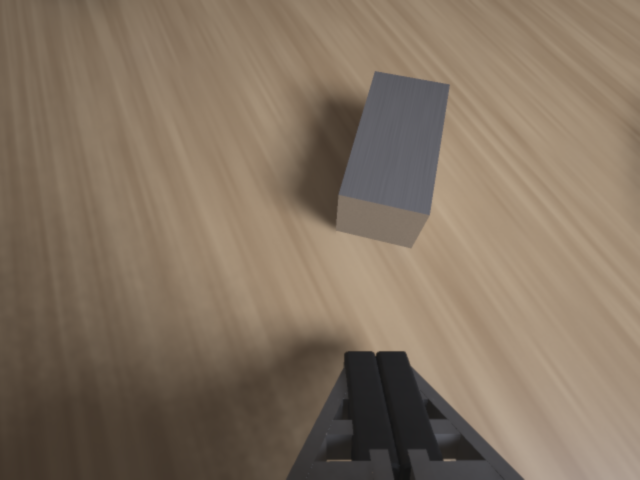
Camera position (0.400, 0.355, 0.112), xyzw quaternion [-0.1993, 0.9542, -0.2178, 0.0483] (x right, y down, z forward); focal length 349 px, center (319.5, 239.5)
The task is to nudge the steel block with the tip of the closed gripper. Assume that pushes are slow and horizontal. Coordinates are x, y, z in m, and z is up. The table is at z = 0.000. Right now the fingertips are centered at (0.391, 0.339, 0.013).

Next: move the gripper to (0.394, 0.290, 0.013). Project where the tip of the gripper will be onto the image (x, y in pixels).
(417, 214)

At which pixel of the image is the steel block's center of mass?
(392, 157)

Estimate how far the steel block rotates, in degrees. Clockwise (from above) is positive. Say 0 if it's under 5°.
-8

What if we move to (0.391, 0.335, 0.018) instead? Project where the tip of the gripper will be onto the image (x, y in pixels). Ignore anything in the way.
(382, 345)

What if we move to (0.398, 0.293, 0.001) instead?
(395, 231)

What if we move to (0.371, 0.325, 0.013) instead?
(461, 341)

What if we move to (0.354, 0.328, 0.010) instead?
(515, 379)

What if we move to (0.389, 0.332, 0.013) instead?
(389, 340)
